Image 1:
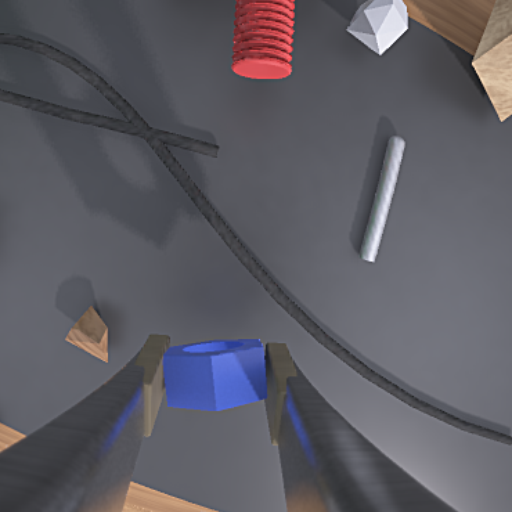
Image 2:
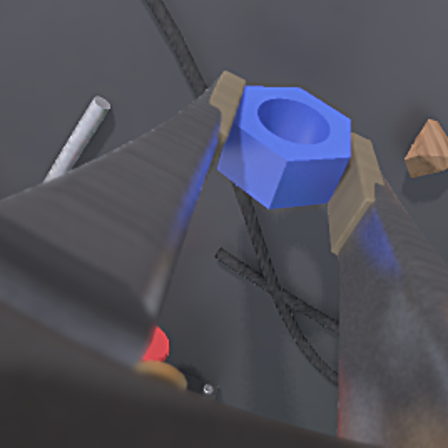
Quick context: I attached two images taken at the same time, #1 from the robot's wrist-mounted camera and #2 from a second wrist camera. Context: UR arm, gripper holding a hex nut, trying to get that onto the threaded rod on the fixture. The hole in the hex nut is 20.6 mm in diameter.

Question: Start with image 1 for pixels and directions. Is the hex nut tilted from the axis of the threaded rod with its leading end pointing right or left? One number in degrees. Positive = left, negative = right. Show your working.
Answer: Leading end at (213, 346)
10 mm back along its center line: (216, 375)
If it were straight, that would be at (211, 373)
The difference has a component of 5.0 px right
At about 2.95 px/mm, that's 5.0 / 2.95 = 1.7 mm
Its back end leans asin(1.7 / 10) = 10° that way, so its leading end points left
So: 10
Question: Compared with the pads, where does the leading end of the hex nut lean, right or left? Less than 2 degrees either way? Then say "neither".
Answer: Left
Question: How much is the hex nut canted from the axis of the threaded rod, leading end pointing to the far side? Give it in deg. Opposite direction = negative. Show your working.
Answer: Leading end at (213, 346)
10 mm back along its center line: (216, 375)
If it were straight, that would be at (211, 373)
The difference has a component of 2.4 px to the near side
At about 1.19 px/mm, that's 2.4 / 1.19 = 2.0 mm
Its back end leans asin(2.0 / 10) = 12° that way, so its leading end points to the far side
So: 12
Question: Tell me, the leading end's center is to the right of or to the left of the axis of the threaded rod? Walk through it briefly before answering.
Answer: Leading end at (213, 346), threaded rod at (261, 71)
Gap along the axis ≈ 91.5 mm
Pushed straight on, it lands at (232, 66)
Its miss has a component of 29.3 px left
Scale that way ≈ 3.14 px/mm
Offset = 29.3 / 3.14 = 9.3 mm
So: Left
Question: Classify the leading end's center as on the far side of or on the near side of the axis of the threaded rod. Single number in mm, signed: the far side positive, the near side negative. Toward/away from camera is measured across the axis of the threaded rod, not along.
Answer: -3.5
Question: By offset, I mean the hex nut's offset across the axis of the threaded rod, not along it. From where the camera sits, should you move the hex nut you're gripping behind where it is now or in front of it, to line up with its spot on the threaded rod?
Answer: Behind
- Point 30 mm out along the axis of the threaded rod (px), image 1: (255, 161)
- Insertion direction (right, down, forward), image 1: [0.07, -0.98, -0.21]
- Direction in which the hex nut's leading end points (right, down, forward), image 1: [-0.09, -1.00, 0.00]
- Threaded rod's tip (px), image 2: (146, 339)
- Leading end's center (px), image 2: (277, 167)
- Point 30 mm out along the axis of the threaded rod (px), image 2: (173, 289)
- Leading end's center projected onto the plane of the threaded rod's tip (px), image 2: (167, 355)
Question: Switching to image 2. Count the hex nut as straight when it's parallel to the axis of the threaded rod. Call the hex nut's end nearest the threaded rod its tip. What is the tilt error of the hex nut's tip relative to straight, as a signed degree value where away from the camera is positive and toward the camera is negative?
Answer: +13°
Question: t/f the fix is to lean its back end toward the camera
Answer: false
